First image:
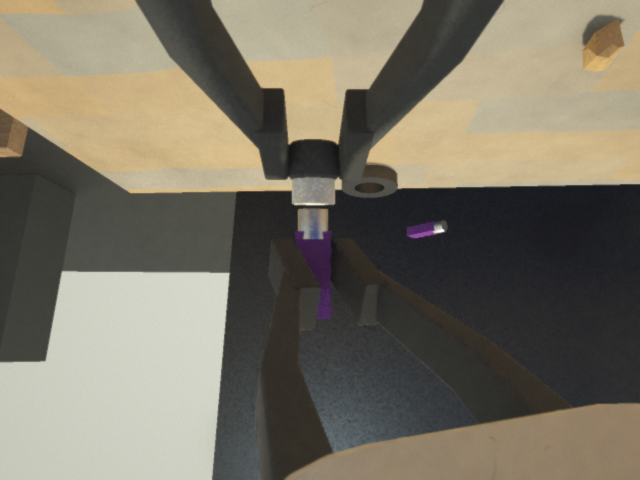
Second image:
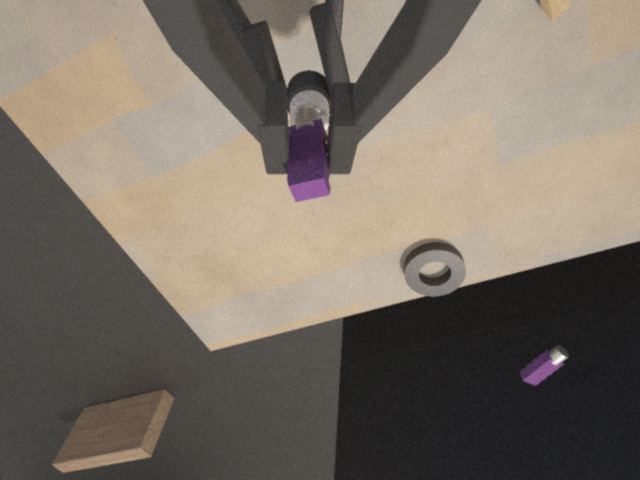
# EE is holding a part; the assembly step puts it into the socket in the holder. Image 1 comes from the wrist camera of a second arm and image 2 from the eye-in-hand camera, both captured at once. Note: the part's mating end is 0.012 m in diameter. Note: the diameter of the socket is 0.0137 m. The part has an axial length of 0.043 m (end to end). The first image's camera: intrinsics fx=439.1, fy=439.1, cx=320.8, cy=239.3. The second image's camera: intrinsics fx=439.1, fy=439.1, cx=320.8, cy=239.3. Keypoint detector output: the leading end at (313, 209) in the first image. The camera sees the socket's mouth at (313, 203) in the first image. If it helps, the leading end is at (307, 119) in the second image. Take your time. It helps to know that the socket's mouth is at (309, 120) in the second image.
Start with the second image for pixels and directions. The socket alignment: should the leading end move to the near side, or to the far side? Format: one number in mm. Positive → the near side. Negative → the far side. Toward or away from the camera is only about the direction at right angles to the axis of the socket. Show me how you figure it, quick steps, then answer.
The second image: leading end at (307, 119), socket at (309, 120)
The first image: leading end at (313, 209), socket at (313, 203)
Let g be the gap along the axis, d the offset away from the second image's camera, and s the offset to the right in the second image
s ≈ -0.8 mm
In the second image it looks -0.7 mm out along the axis: 0.59 g + 0.8 d = -0.7
In the first image it looks 2.0 mm out along the axis: 1.0 g + 0.04 d + 0.01 s = 2.0
Solving: g = 2.1 mm, d = -2.4 mm
=> -2.4

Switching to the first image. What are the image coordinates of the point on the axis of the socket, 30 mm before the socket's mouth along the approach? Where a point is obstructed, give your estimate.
(313, 277)

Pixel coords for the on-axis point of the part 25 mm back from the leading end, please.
(313, 271)

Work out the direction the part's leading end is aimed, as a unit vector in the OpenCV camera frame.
[0.00, -1.00, -0.04]

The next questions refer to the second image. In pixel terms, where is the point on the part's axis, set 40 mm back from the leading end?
(309, 184)

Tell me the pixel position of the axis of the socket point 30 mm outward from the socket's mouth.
(310, 167)

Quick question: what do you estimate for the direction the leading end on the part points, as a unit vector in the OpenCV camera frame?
[-0.03, -0.78, 0.62]

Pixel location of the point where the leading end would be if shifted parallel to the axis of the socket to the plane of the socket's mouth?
(307, 115)

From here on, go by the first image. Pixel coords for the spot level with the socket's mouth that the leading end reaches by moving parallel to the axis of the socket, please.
(313, 203)
